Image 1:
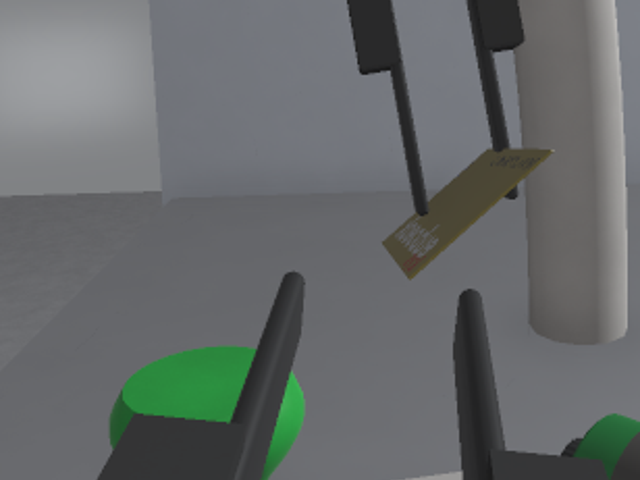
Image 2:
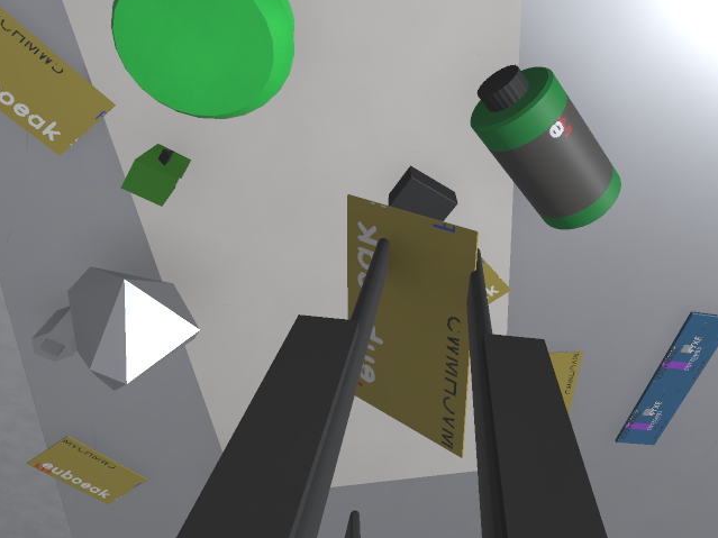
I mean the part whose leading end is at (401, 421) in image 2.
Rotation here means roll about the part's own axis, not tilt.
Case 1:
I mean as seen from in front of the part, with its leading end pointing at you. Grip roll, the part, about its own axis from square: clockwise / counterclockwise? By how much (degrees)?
31° counterclockwise
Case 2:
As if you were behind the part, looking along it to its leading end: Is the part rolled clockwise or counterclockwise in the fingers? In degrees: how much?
31° clockwise
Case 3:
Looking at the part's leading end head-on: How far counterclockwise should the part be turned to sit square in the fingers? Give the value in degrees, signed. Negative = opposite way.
-31
